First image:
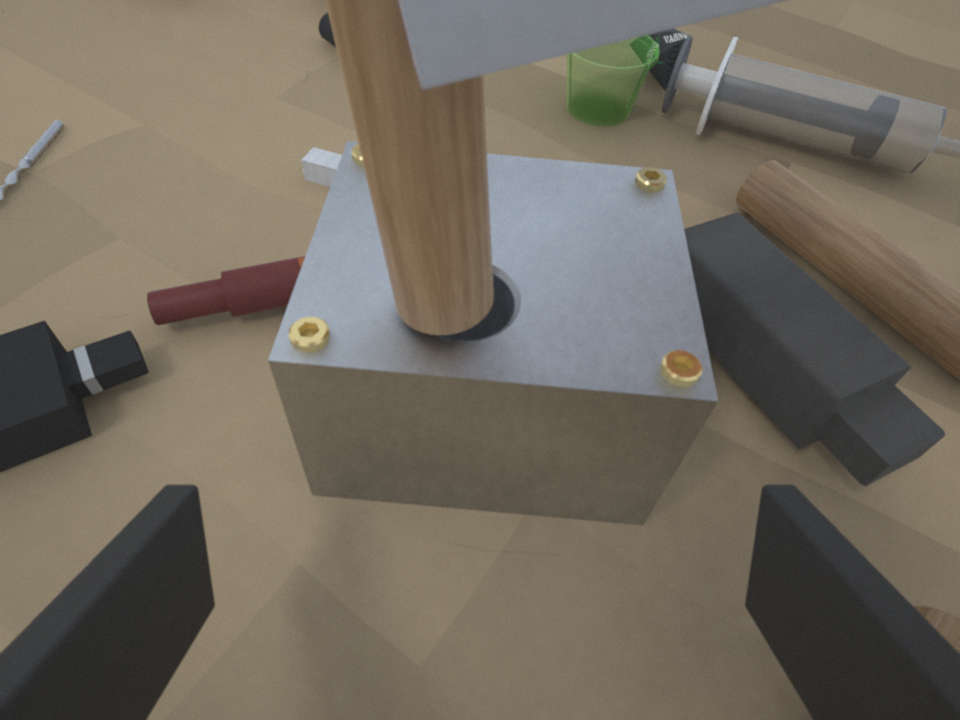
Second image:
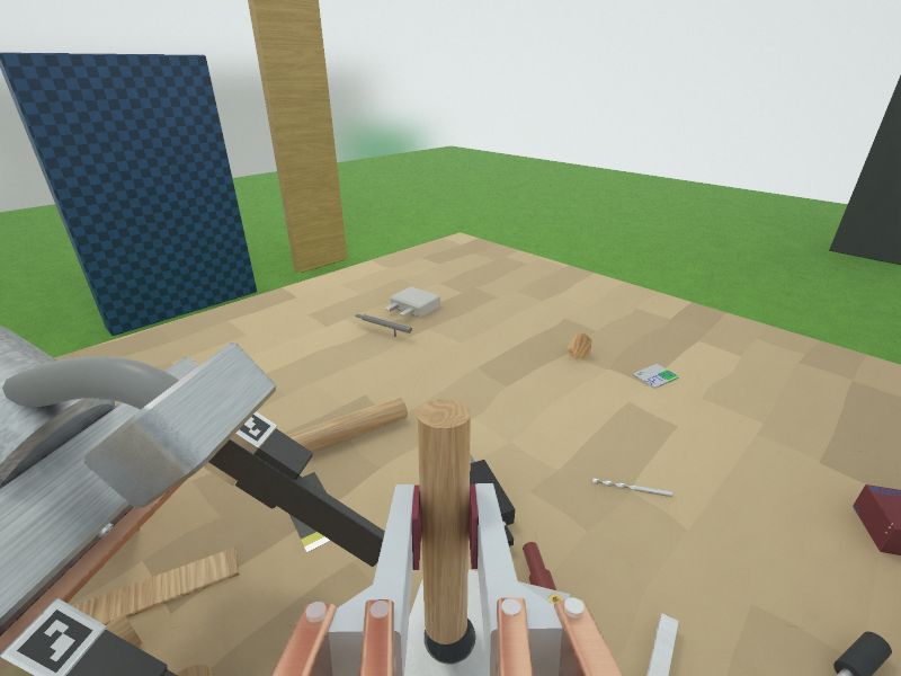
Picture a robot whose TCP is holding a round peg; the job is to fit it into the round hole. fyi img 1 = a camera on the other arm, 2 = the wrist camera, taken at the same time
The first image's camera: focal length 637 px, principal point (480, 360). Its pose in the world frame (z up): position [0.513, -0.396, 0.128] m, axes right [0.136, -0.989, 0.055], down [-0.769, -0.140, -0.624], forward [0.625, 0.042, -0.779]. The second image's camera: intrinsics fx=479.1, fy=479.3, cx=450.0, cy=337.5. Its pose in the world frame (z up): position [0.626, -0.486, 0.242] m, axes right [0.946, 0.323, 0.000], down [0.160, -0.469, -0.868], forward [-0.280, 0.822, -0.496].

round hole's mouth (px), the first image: (463, 297)
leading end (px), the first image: (444, 297)
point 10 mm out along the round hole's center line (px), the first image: (466, 255)
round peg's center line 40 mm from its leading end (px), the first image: (413, 73)
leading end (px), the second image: (446, 623)
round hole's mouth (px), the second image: (449, 636)
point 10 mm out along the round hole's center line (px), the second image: (449, 621)
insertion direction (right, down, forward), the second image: [0.00, 0.87, 0.50]
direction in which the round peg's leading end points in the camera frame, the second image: [0.00, 0.92, 0.40]
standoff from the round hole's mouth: 2.2 mm
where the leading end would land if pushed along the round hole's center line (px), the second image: (446, 626)
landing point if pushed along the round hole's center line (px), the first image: (444, 305)
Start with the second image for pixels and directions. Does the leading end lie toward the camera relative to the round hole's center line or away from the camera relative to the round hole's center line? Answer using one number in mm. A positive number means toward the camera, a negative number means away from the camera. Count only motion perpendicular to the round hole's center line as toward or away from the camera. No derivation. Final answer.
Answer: -3.7
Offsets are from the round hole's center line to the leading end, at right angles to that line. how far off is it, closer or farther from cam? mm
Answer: farther, 3.7 mm
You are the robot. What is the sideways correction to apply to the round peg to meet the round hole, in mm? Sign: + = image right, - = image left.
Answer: +1.5 mm
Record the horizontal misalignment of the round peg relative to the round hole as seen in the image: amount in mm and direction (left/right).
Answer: 1.5 mm left
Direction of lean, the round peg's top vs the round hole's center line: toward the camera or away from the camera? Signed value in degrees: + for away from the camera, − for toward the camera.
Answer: 6
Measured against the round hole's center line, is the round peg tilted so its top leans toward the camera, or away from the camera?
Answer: away
